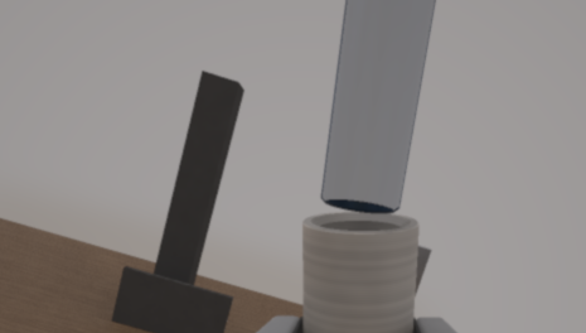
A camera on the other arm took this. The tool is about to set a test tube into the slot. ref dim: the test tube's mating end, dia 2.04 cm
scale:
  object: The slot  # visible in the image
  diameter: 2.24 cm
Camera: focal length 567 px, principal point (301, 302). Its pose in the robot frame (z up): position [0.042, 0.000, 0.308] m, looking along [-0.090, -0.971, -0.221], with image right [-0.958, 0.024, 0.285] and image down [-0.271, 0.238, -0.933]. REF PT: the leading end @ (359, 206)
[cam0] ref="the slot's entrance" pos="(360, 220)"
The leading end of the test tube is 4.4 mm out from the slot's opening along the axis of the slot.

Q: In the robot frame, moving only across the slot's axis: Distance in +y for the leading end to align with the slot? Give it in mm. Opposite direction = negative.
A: -3.4
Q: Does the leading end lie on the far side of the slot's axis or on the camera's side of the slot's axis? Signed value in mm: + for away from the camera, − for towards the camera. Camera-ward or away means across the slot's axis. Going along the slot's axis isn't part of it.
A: -3.5
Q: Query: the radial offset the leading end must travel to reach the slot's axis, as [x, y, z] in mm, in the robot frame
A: [-0.7, -3.4, 0.5]
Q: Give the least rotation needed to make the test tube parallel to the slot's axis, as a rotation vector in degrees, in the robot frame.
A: [1, 7, -1]
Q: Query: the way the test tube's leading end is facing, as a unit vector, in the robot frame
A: [-0.17, -0.10, -0.98]
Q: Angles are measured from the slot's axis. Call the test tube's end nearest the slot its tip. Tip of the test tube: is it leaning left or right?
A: Left.
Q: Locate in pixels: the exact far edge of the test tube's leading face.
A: (359, 200)
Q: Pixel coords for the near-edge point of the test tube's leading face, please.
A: (359, 212)
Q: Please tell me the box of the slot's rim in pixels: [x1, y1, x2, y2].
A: [318, 213, 402, 229]
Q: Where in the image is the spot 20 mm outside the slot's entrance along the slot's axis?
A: (362, 142)
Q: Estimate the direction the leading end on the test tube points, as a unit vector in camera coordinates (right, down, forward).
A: [-0.12, 0.94, 0.33]
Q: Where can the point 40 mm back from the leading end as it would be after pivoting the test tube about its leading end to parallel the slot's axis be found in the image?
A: (363, 34)
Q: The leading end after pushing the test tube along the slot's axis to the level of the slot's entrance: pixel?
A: (359, 223)
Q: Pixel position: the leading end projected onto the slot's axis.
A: (360, 204)
